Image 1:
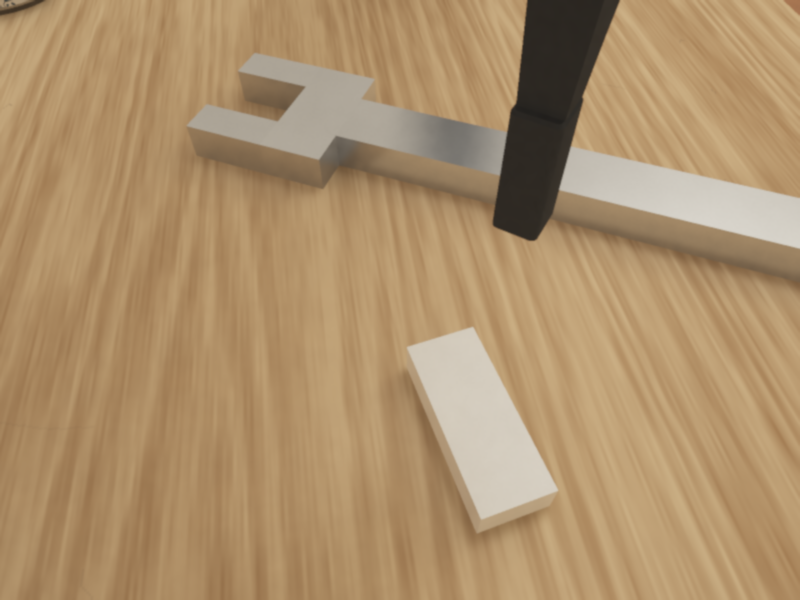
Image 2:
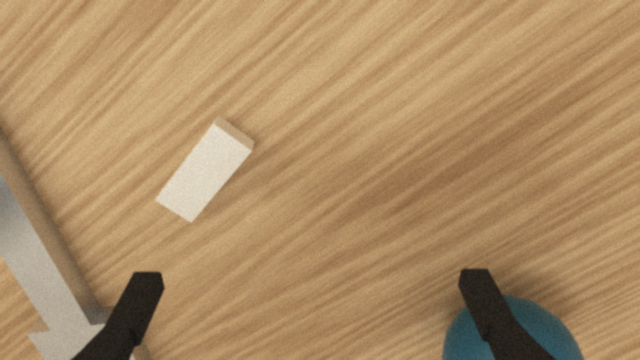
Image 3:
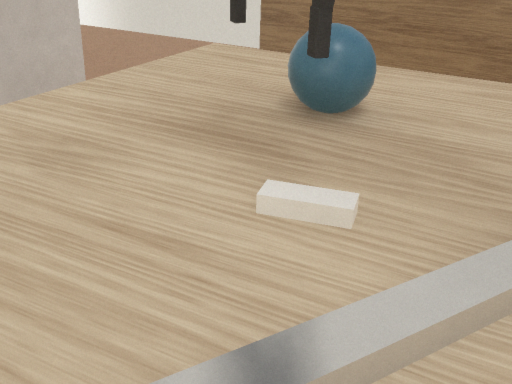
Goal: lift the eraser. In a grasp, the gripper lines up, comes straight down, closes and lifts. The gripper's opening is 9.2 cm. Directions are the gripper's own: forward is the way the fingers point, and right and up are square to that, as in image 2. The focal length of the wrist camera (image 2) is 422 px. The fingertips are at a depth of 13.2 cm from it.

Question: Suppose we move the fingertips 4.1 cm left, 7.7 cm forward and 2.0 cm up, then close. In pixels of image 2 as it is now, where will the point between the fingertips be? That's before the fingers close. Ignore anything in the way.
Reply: [218, 128]

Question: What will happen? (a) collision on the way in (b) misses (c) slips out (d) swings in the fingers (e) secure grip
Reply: c

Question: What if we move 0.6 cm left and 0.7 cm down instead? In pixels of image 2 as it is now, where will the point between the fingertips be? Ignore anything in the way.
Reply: [292, 295]

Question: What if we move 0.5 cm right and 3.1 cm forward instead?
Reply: [324, 222]
